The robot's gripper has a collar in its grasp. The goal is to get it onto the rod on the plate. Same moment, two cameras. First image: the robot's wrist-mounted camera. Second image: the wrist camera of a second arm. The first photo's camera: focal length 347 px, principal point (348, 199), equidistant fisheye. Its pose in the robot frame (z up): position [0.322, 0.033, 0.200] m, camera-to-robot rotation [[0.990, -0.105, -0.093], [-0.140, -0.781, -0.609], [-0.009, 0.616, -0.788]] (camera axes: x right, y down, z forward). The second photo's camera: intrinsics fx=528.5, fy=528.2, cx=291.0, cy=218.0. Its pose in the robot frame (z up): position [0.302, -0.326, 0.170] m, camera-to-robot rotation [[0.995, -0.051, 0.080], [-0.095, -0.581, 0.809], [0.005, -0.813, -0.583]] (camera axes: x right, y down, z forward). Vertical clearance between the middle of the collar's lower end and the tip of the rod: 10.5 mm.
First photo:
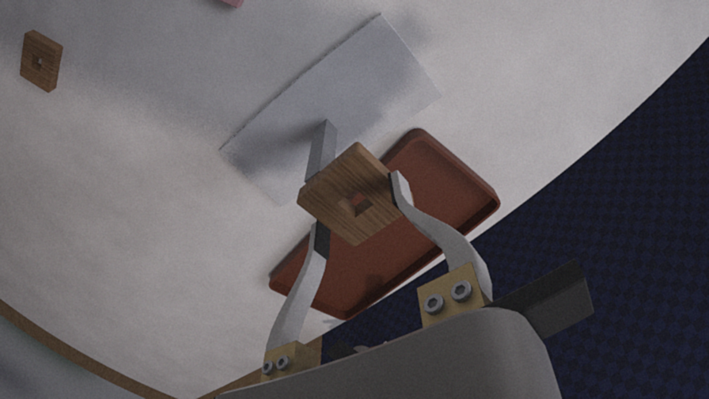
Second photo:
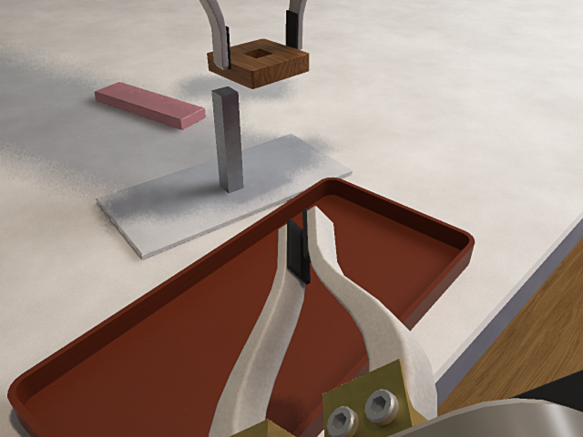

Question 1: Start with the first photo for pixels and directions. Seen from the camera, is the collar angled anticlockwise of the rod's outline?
Yes
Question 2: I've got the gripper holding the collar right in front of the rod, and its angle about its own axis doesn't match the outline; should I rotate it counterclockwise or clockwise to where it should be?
Rotate it 4.7° clockwise.
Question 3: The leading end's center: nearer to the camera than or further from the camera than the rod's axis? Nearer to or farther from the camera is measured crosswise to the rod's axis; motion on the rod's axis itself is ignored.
nearer
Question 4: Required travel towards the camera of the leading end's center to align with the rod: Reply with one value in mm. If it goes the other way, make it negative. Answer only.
-4
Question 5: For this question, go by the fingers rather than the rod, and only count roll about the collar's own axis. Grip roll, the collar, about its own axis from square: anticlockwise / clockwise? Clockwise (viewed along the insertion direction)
anticlockwise
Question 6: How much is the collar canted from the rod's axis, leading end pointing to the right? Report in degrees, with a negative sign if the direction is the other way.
1.3
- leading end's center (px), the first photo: (355, 192)
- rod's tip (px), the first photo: (318, 182)
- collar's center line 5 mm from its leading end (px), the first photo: (355, 198)
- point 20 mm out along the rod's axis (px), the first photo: (315, 209)
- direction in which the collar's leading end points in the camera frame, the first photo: [0.03, -0.60, 0.80]
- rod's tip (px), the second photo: (224, 91)
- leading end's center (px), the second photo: (258, 70)
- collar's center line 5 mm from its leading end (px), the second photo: (258, 61)
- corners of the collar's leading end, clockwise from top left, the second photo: (207, 70), (264, 54), (310, 71), (252, 89)
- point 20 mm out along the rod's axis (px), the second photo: (222, 53)
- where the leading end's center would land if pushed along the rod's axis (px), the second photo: (259, 90)
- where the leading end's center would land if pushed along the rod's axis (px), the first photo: (355, 178)
